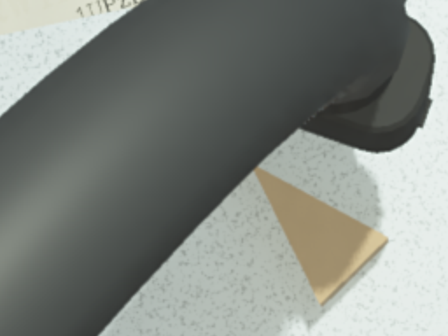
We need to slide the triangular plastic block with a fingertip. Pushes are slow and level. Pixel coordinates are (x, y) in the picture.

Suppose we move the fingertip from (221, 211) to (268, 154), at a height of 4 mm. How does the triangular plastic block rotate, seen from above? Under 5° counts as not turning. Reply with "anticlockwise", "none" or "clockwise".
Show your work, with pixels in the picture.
In the picture, it goes mostly up.
The center of mass is at (320, 237).
The push's line passes left of the center of mass.
Pushing up, left of the center of mass, turns it clockwise.
Answer: clockwise
